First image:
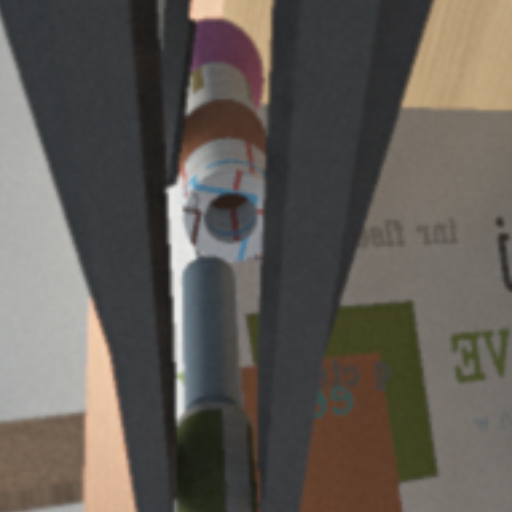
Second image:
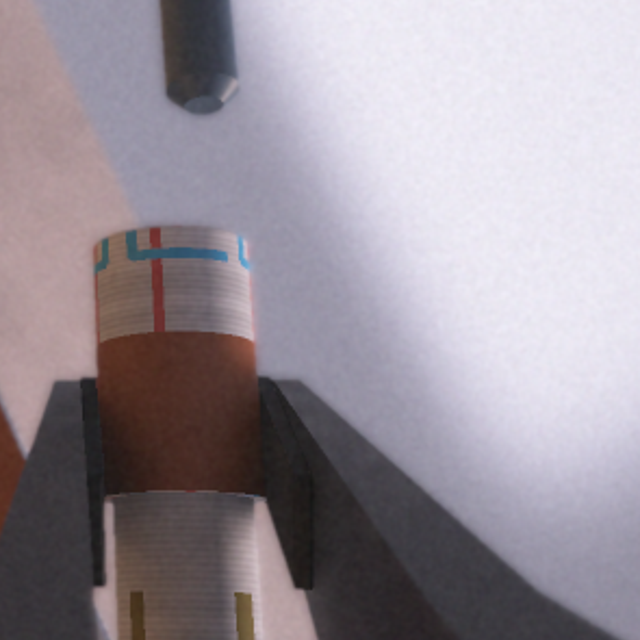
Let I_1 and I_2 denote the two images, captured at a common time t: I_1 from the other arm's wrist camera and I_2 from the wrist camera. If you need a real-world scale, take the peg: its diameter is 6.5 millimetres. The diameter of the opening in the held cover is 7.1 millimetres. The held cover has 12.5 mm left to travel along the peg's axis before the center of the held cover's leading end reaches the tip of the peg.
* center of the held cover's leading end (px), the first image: [231, 218]
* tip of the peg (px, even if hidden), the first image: [208, 269]
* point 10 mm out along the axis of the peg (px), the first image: [206, 217]
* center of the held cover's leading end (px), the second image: [169, 244]
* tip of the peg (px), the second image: [203, 106]
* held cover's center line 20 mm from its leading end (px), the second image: [181, 488]
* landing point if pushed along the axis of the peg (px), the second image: [160, 114]
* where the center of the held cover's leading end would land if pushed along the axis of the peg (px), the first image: [234, 282]
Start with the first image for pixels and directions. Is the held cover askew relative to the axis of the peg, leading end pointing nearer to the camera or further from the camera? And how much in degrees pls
8° nearer
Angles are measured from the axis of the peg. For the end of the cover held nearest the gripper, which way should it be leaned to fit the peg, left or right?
right
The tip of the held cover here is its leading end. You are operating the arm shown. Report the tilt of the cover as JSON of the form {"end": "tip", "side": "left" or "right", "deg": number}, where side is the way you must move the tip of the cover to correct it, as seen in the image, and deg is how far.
{"end": "tip", "side": "left", "deg": 2}
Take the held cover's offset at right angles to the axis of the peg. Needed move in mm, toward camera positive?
2 mm
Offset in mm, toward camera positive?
-2 mm
